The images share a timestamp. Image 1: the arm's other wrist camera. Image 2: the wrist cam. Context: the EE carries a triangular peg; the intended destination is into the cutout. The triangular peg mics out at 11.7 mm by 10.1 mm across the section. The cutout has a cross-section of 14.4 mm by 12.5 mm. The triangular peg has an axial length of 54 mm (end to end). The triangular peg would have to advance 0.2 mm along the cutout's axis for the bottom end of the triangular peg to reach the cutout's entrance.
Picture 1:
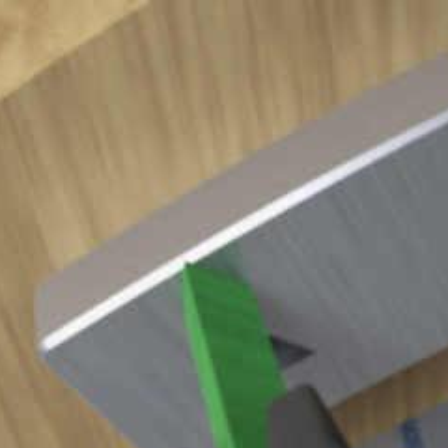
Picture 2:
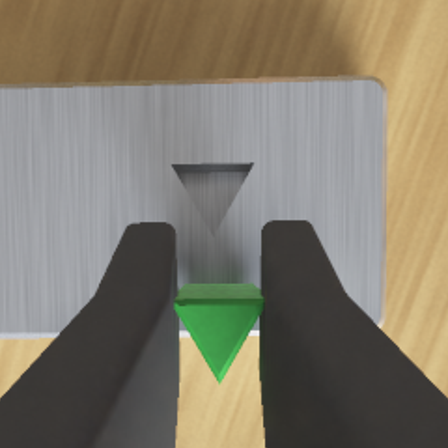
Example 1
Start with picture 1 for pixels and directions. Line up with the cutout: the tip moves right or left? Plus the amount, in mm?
right, 6.3 mm

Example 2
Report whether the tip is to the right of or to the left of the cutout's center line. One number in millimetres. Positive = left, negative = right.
6.3

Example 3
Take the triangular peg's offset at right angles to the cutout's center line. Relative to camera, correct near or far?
Far

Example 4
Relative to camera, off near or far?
Near

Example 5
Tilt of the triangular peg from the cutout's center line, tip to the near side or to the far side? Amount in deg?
far side, 1°
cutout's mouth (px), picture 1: [269, 357]
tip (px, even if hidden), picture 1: [205, 285]
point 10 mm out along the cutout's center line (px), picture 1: [282, 398]
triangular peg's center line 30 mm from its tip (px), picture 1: [244, 420]
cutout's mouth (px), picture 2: [212, 188]
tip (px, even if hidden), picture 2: [219, 302]
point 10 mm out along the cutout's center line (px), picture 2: [212, 182]
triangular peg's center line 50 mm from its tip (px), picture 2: [219, 325]
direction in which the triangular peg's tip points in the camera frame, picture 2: [0.06, -0.11, 0.99]
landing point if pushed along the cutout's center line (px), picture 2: [219, 302]
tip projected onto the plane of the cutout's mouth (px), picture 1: [204, 284]

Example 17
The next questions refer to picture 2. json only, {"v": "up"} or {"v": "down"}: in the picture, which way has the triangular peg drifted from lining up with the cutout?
{"v": "down"}
